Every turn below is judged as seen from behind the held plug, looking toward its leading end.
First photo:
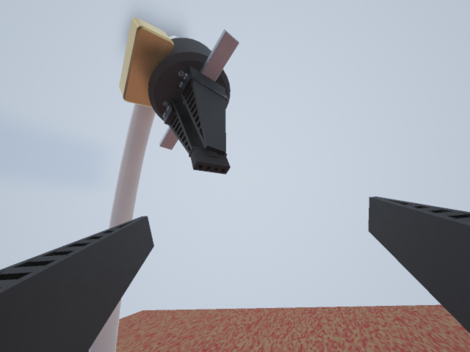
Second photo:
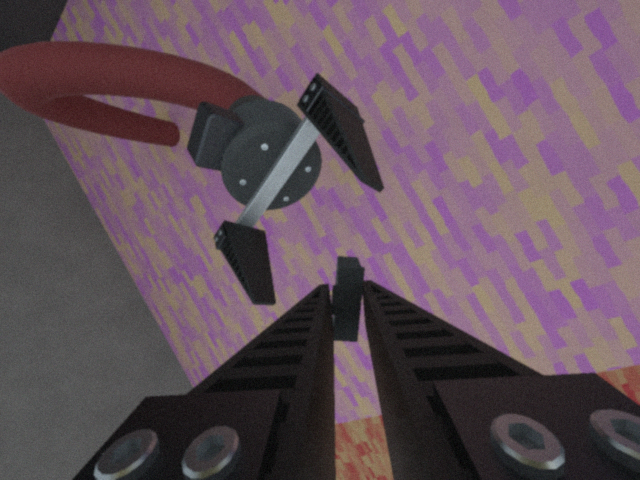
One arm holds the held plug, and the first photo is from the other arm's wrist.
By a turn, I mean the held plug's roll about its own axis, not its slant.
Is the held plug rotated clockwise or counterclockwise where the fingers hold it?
clockwise
